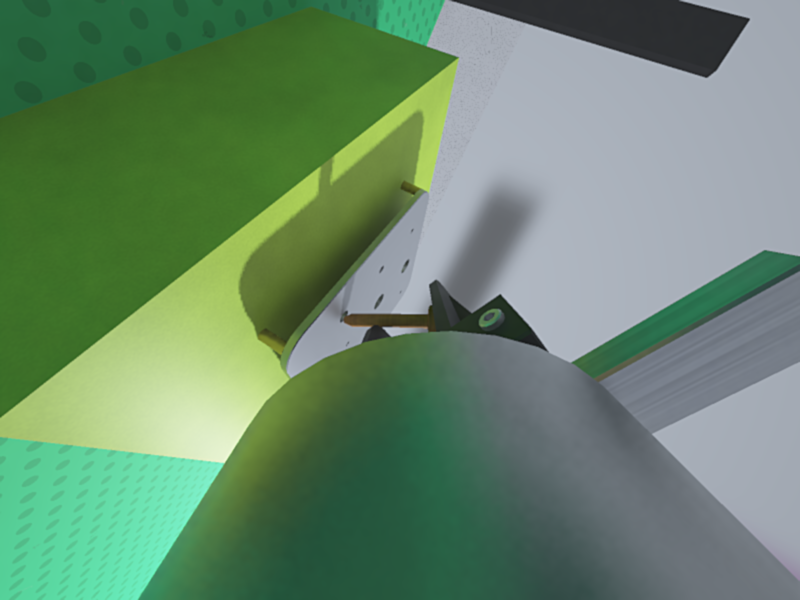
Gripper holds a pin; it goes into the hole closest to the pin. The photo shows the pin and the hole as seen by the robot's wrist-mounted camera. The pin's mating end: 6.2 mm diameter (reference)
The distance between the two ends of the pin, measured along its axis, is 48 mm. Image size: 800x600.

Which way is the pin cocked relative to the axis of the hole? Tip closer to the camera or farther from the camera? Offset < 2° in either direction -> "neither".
Farther
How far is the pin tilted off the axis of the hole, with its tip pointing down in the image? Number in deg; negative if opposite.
27
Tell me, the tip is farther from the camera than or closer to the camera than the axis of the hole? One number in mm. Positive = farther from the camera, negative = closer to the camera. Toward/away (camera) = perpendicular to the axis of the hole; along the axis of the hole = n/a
-0.4
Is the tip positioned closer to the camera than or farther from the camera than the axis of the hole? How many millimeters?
0.4 mm closer
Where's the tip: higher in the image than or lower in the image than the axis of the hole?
Lower
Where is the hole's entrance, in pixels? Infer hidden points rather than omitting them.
(344, 316)
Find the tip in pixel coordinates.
(344, 319)
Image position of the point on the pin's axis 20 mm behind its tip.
(386, 320)
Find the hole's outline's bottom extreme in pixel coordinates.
(340, 322)
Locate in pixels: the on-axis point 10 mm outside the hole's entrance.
(361, 327)
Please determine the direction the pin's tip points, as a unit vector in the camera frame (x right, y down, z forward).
[-0.97, 0.01, 0.23]
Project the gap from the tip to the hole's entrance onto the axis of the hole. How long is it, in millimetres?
1.3 mm
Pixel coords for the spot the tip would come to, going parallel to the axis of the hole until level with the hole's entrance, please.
(342, 318)
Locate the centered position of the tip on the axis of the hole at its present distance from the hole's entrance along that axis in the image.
(346, 317)
